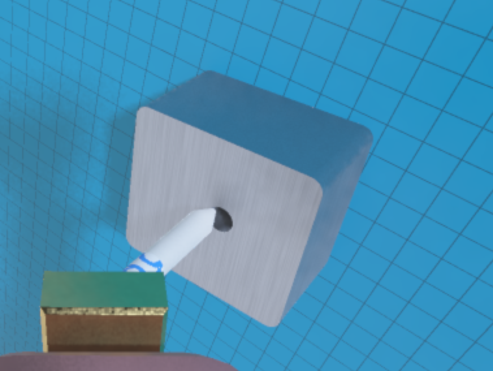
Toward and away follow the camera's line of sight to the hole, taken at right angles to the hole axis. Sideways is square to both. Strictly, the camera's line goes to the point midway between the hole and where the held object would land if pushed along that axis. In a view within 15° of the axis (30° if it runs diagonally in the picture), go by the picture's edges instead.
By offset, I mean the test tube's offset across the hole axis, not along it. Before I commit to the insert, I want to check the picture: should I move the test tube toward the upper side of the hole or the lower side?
Move it toward the lower side in the picture.
